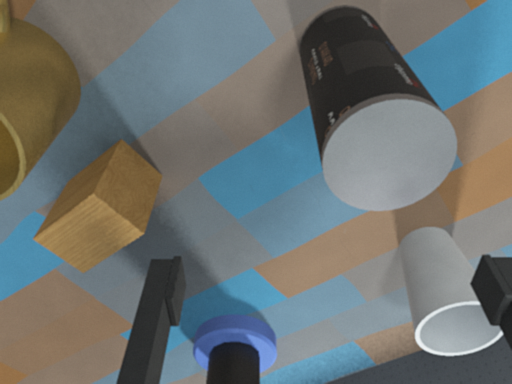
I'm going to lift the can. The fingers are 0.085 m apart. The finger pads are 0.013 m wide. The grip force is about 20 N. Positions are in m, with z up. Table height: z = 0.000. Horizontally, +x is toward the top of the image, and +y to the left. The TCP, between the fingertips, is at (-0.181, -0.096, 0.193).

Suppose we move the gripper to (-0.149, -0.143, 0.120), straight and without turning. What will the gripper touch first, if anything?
Nothing

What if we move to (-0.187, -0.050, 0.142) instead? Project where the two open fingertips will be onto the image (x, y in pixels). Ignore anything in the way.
(90, 181) and (304, 179)

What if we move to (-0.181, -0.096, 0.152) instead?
(200, 187) and (431, 185)
